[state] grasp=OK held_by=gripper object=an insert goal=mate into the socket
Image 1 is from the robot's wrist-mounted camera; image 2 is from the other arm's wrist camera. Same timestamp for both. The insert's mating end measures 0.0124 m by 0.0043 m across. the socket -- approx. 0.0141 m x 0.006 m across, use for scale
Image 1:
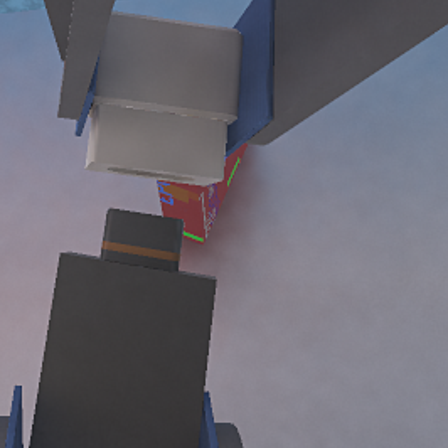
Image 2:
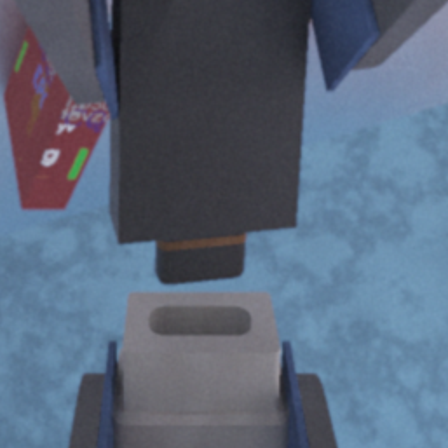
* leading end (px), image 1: (146, 213)
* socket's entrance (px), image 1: (151, 174)
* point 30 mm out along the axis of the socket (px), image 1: (130, 376)
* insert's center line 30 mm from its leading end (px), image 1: (118, 415)
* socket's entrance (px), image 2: (200, 320)
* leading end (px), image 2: (199, 273)
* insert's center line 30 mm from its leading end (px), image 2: (207, 63)
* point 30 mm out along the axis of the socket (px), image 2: (201, 116)
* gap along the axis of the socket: 6.1 mm
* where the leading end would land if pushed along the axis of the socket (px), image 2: (199, 311)
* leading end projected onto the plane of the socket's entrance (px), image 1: (149, 175)
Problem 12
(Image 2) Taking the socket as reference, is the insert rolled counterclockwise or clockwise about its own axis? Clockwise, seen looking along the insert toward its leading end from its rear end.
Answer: counterclockwise
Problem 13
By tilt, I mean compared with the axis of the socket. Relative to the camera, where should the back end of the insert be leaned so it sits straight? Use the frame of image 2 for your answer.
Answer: Toward the camera
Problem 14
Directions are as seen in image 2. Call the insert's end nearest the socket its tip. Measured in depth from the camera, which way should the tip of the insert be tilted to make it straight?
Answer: Away from the camera
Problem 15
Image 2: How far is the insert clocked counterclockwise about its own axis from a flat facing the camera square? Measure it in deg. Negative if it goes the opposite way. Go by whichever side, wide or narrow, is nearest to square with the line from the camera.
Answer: +16
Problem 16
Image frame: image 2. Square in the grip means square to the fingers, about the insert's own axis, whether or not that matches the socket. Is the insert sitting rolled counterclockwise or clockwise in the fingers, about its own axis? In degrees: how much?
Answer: counterclockwise, 8 degrees
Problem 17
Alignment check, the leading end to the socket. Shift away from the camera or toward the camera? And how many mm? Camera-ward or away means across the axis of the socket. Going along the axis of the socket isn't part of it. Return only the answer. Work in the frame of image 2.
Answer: toward, 1.8 mm
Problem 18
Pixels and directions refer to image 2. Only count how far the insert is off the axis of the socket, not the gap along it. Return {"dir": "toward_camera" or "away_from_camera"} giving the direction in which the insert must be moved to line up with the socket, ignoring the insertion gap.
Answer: {"dir": "toward_camera"}
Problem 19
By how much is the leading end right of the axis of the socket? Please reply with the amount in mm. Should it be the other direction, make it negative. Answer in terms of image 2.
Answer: -0.1
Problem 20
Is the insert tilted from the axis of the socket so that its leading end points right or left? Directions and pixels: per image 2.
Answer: left
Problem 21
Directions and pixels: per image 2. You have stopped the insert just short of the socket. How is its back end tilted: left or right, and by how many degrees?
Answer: Right, 2°
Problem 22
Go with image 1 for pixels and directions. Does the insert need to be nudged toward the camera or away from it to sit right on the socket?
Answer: Toward it
